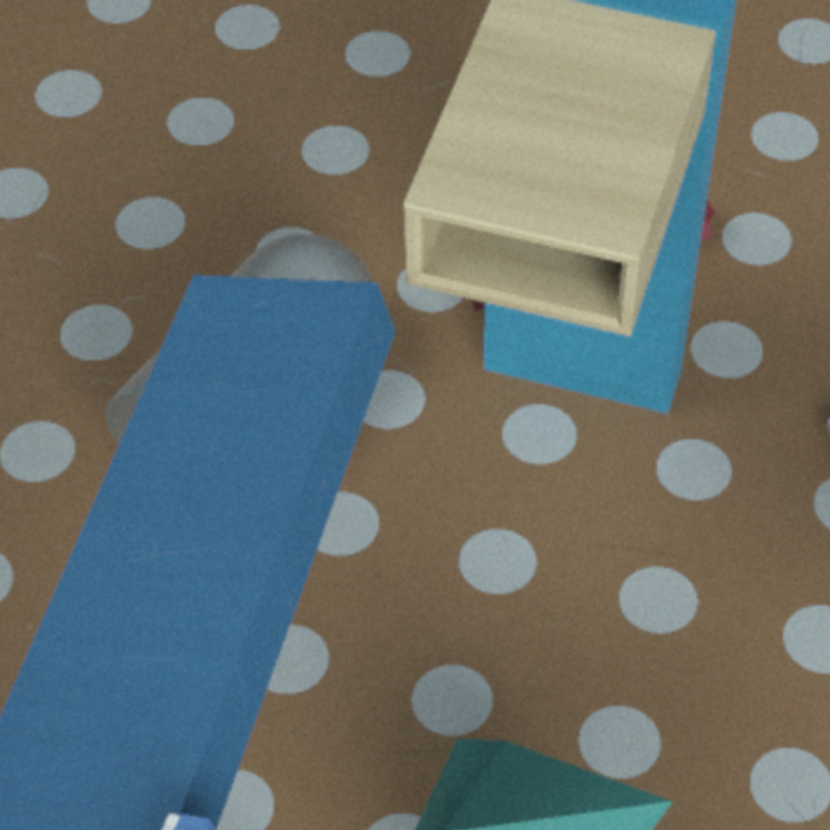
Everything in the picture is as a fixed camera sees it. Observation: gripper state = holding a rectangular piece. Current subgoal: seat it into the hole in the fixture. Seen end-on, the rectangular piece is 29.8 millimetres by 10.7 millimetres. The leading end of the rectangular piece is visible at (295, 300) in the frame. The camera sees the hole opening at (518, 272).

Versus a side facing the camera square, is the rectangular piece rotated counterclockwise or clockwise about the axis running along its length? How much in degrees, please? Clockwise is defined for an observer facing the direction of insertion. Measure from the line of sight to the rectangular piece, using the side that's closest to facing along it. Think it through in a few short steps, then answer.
Across its tip, its midline runs from (209, 296) to (383, 304)
Square to the camera, that would run from (206, 263) to (383, 336)
So it's rolled about 31° counterclockwise
Answer: Counterclockwise, 31 degrees

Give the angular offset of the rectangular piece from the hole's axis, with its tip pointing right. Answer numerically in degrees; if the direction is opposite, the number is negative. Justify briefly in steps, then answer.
Tip at (295, 300)
50 mm back along its center line: (187, 570)
If it were straight, that would be at (173, 567)
The difference has a component of 14.0 px right
At about 7.34 px/mm, that's 14.0 / 7.34 = 1.9 mm
Its tail end leans asin(1.9 / 50) = 2° that way, so its tip points left
Answer: -2

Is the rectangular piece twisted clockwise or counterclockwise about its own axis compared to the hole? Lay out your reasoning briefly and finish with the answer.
Across its tip, its midline runs from (209, 296) to (383, 304)
Matched to the hole, that would run from (205, 281) to (386, 318)
So it's rolled about 13° counterclockwise
Answer: Counterclockwise

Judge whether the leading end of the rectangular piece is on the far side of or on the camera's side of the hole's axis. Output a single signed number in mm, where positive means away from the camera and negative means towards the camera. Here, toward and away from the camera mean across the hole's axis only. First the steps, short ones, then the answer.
Tip at (295, 300), hole at (518, 272)
Gap along the axis ≈ 25.0 mm
Pushed straight in, it lands at (348, 183)
Its miss has a component of 15.1 px towards the camera
Scale that way ≈ 4.1 px/mm
Offset = 15.1 / 4.1 = 3.7 mm
Answer: -3.7
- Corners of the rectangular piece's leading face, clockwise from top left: (200, 275), (375, 282), (391, 325), (219, 317)
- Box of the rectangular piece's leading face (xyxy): [200, 275, 391, 325]
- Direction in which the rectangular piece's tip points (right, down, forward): [0.25, -0.81, 0.53]
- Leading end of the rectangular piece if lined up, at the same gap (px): (473, 391)
